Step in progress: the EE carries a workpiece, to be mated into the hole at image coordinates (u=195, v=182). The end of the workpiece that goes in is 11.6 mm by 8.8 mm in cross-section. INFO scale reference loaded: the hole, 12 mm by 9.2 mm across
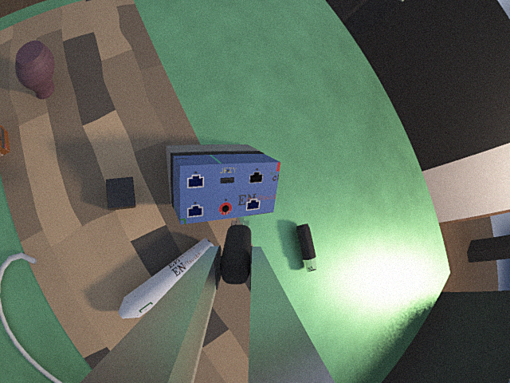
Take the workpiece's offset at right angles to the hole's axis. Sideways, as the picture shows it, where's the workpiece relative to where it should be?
Too far right
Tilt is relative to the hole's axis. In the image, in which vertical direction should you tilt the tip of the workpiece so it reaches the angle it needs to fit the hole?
Up
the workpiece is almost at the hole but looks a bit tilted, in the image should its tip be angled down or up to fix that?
its tip should be angled up.
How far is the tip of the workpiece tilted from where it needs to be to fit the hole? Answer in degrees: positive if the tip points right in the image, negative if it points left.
+27°
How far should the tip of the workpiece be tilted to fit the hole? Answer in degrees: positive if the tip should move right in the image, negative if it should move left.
-27°
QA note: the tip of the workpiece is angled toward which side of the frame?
Right
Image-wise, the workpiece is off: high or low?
Low
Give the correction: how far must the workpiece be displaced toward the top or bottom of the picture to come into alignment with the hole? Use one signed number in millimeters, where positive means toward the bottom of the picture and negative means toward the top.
-15.8 mm
